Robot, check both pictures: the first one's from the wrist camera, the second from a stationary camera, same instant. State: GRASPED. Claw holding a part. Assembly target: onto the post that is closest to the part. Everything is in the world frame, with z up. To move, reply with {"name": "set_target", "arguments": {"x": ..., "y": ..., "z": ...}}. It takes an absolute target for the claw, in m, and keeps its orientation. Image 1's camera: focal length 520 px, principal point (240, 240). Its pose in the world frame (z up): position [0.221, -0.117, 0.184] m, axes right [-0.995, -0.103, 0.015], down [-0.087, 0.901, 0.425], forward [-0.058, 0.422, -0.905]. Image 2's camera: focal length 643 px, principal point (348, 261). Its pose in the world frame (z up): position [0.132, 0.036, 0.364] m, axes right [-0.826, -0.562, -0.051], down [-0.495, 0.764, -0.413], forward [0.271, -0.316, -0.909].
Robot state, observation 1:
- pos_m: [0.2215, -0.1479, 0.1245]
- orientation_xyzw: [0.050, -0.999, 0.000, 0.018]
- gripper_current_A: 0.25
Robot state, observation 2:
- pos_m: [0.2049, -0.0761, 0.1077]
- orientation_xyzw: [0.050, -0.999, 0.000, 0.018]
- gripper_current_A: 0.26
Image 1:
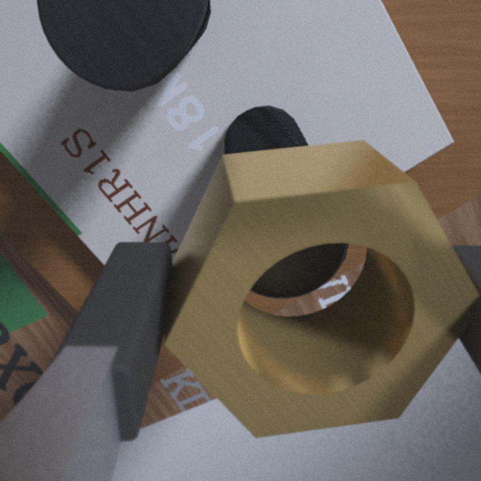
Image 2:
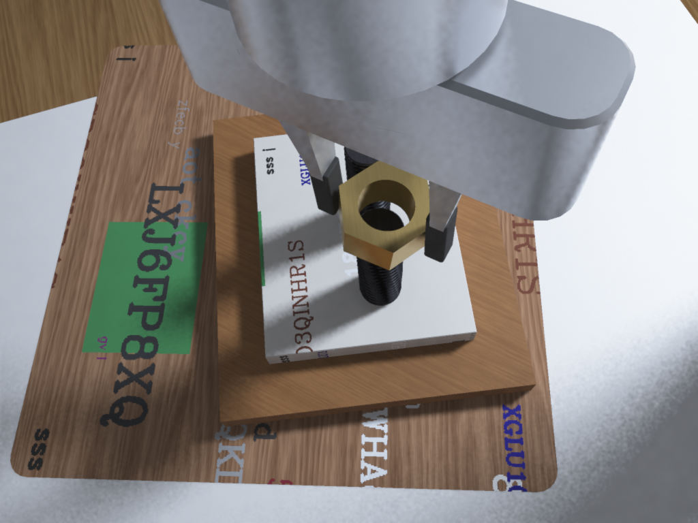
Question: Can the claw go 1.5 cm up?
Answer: {"name": "set_target", "arguments": {"x": 0.2049, "y": -0.0761, "z": 0.1227}}
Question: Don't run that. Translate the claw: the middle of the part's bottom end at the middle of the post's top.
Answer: {"name": "set_target", "arguments": {"x": 0.2065, "y": -0.0757, "z": 0.1031}}
